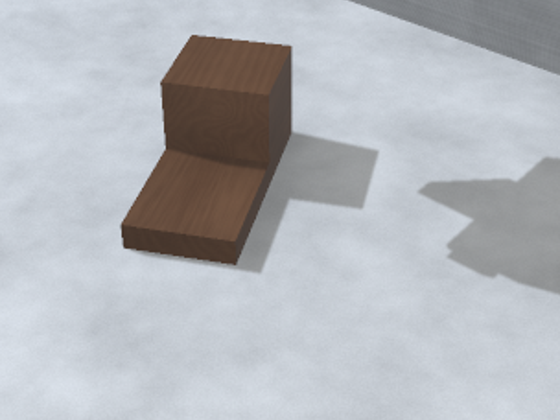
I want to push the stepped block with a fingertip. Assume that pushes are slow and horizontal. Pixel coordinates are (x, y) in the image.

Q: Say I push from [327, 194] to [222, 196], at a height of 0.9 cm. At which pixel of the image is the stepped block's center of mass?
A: [222, 130]

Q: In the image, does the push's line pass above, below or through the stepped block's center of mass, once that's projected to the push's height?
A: Below it

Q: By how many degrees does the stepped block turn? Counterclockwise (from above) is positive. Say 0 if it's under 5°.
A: -24
